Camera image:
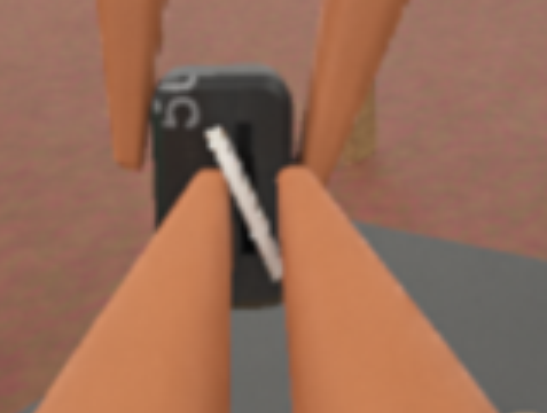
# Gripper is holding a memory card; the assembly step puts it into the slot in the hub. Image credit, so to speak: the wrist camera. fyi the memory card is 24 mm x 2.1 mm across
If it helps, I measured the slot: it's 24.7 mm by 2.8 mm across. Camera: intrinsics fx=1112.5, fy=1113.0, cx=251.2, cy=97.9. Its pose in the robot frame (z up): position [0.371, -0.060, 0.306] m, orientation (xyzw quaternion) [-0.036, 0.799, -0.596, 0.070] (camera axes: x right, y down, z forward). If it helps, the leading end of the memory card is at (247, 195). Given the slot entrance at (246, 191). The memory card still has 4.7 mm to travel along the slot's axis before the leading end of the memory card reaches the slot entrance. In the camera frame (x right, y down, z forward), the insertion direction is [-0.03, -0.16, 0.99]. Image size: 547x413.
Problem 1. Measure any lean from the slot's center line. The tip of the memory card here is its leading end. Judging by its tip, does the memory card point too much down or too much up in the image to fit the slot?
down
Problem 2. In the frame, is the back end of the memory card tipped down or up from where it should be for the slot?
up
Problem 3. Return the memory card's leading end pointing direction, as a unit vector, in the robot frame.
[0.16, -0.93, -0.33]
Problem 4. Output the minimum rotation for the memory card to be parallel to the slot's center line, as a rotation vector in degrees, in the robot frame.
[-12, -2, 1]
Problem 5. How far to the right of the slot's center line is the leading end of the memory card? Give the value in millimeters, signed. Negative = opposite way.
0.0
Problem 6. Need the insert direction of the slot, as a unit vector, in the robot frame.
[0.18, -0.98, -0.12]
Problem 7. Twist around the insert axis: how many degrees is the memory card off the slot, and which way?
23°, counterclockwise
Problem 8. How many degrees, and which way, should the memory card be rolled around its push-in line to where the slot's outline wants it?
23° clockwise.
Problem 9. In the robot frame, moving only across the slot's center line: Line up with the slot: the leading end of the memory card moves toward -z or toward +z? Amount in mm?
-z, 0.4 mm
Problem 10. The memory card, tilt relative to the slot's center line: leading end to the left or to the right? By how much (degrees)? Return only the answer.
Right, 2 degrees
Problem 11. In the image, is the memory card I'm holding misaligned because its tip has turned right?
Yes
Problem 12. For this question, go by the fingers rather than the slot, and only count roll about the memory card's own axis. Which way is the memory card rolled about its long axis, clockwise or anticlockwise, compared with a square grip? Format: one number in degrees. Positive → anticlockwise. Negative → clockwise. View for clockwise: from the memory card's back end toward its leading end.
23
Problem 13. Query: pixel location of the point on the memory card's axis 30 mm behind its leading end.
(246, 203)
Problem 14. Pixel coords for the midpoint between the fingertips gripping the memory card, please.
(254, 204)
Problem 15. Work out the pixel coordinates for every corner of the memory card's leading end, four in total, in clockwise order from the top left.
(213, 136), (224, 131), (281, 255), (271, 260)
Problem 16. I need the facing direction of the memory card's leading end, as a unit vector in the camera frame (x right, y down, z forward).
[0.00, 0.05, 1.00]
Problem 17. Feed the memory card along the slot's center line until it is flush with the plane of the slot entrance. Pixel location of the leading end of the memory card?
(246, 189)
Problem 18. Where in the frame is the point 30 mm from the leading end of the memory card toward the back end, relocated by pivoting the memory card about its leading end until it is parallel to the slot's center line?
(253, 244)
